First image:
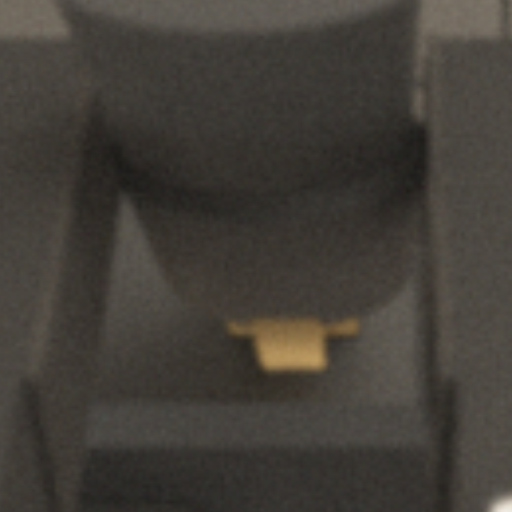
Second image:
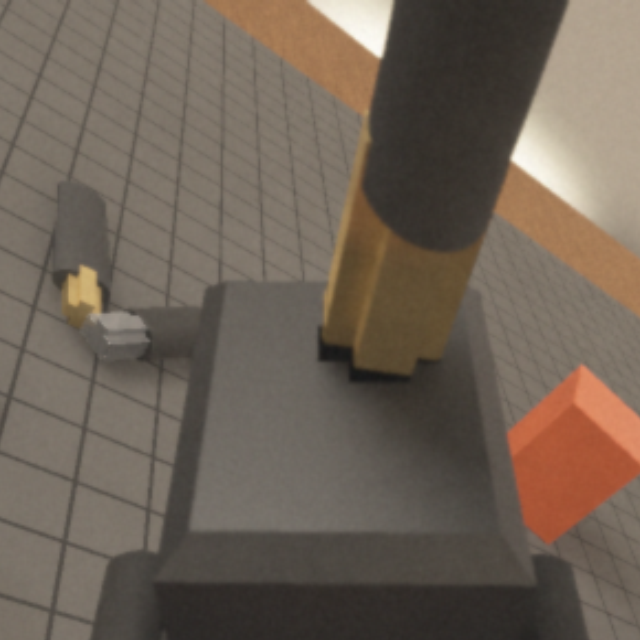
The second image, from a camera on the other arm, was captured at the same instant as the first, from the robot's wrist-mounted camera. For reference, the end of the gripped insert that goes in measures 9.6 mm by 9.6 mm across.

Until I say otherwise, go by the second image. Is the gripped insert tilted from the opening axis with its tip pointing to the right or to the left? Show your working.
Tip at [380, 334]
20 mm back along its center line: [452, 82]
If it were straight, that would be at [396, 73]
The difference has a component of 56.5 px to the right
At about 15.79 px/mm, that's 56.5 / 15.79 = 3.6 mm
Its back end leans asin(3.6 / 20) = 10° that way, so its tip points to the left
Answer: Left
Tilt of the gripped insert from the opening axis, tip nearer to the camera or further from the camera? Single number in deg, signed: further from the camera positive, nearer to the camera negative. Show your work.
If it were straight, the gripped insert would be seen about 54° from end-on
It's seen about 54° from end-on
Its back end leans 54 - 54 = 0°
Answer: 0
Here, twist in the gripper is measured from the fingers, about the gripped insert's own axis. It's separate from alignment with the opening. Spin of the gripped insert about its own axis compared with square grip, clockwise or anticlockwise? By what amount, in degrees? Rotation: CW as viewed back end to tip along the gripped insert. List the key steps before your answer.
Across its tip, its midline runs from [324, 325] to [434, 343]
Square in the fingers, that would run from [324, 325] to [434, 343]
So it's rolled about 0°
Answer: 0°
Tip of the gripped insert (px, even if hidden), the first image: [296, 305]
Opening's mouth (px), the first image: [296, 309]
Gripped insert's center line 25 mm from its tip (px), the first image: [279, 215]
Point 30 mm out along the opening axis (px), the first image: [285, 117]
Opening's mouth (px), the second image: [378, 344]
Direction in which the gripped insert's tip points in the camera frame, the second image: [-0.19, 0.63, 0.75]
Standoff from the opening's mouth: 1.0 mm
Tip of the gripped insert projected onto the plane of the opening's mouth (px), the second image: [379, 344]
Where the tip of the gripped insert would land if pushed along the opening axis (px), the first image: [296, 310]
